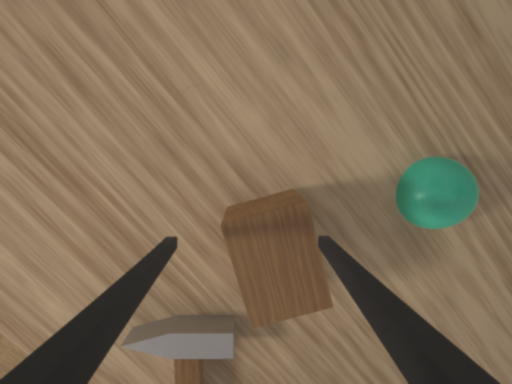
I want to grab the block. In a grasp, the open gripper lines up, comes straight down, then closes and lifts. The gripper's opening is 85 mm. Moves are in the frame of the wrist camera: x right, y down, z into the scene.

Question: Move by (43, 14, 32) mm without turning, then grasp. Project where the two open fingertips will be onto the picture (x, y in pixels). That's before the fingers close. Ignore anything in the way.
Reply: (250, 253) and (366, 252)

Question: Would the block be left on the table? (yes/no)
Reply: yes
